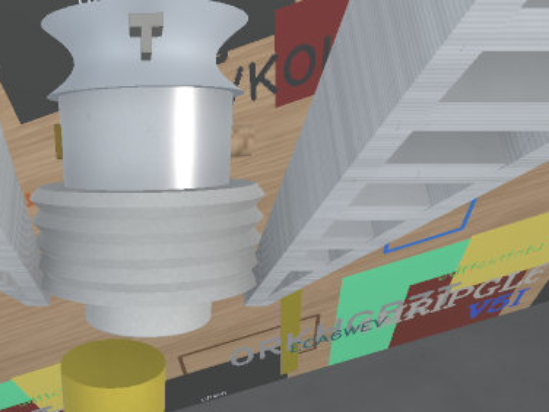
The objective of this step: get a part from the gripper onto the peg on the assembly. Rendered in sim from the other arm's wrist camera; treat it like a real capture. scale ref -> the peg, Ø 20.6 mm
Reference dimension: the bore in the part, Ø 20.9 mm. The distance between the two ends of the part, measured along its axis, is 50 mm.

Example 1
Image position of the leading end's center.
(148, 315)
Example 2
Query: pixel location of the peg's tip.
(113, 361)
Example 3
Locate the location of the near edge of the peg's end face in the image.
(111, 388)
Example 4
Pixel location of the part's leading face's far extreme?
(146, 297)
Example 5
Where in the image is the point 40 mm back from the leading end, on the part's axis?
(145, 93)
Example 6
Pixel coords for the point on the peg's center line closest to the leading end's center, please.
(112, 326)
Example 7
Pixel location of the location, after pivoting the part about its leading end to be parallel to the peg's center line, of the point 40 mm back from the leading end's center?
(150, 92)
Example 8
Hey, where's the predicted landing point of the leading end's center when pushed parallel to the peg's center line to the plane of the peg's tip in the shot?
(147, 349)
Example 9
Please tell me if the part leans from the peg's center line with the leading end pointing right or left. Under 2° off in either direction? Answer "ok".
ok
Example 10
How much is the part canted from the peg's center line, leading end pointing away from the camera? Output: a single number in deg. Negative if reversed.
-4
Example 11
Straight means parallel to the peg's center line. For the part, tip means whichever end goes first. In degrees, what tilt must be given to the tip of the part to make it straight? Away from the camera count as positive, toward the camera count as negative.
+4°
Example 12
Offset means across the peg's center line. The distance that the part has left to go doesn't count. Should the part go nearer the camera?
Yes
